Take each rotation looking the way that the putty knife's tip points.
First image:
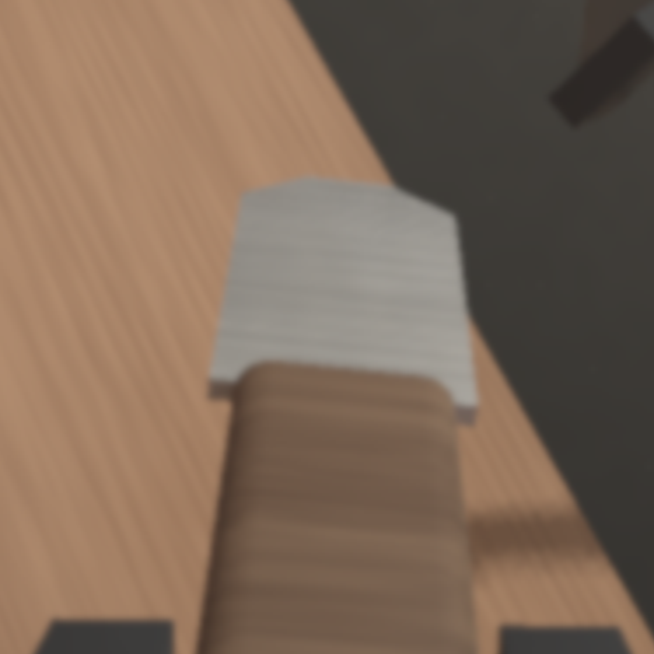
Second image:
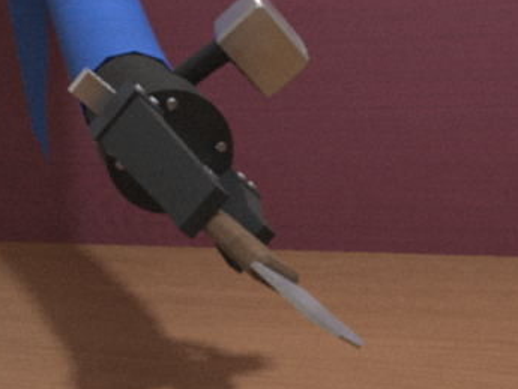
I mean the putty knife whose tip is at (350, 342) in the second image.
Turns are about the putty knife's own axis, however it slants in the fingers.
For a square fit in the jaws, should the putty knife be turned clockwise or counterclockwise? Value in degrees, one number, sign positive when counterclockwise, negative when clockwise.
6
